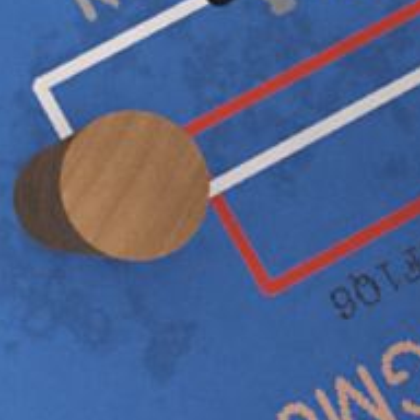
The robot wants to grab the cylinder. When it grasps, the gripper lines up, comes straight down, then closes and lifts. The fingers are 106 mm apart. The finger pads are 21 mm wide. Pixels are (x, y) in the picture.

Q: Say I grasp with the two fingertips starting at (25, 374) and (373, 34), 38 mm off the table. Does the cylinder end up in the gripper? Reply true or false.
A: false
